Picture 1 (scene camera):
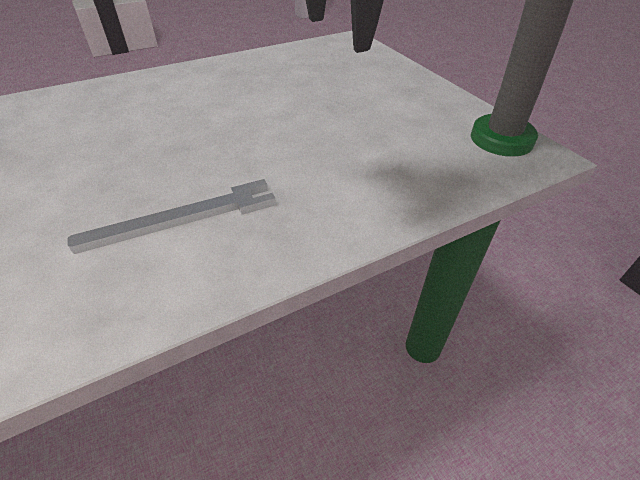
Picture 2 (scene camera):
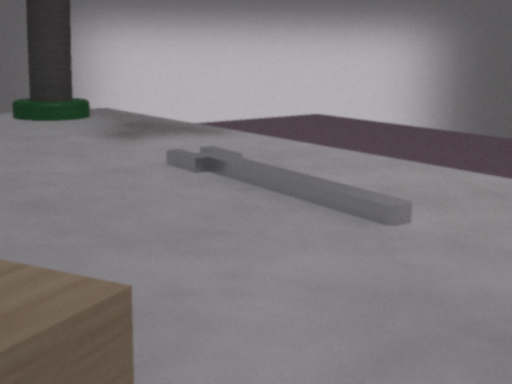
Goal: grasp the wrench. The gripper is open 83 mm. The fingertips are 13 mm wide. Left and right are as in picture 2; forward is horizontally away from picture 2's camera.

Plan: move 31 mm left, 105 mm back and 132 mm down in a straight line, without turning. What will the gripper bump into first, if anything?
Nothing
